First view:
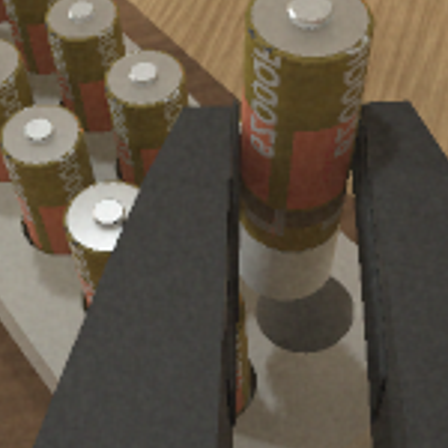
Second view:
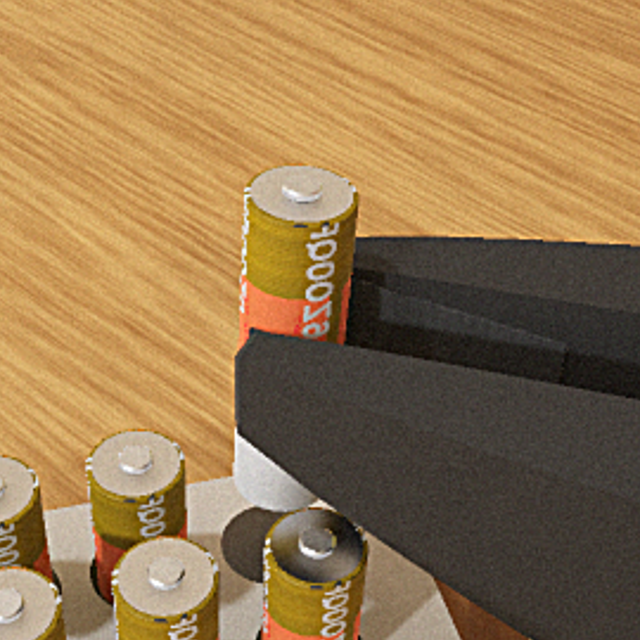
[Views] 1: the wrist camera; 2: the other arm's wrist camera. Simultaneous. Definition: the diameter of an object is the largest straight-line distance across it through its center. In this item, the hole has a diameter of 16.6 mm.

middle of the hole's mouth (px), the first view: (305, 310)
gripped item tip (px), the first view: (284, 260)
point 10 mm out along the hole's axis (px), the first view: (306, 281)
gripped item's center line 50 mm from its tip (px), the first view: (310, 15)
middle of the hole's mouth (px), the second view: (271, 543)
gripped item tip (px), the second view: (281, 478)
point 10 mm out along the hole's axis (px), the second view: (273, 502)
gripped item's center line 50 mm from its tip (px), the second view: (302, 192)
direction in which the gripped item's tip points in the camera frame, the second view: [-0.06, 0.77, 0.64]
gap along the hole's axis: 20.6 mm
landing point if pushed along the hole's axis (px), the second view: (277, 564)
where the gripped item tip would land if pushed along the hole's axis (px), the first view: (283, 324)
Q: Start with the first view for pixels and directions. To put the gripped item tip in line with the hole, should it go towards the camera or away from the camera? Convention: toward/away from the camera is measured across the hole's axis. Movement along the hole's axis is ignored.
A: away
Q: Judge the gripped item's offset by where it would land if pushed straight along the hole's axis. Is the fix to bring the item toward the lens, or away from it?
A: Away from the lens, 2.8 mm.
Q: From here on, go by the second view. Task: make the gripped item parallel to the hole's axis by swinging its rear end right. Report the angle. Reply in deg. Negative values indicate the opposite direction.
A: -1
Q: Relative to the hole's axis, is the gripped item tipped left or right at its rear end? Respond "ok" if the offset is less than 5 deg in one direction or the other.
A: ok
